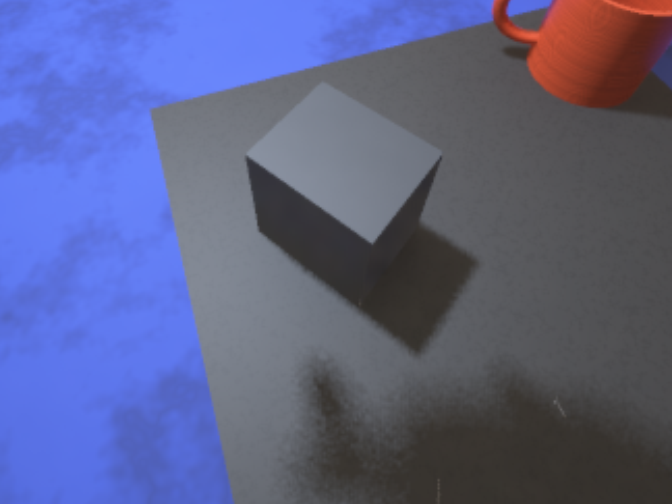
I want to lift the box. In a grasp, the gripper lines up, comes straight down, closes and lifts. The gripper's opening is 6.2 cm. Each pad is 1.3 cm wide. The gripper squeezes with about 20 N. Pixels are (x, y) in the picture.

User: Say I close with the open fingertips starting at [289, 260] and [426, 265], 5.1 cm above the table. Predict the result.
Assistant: It slips out as the fingers close.
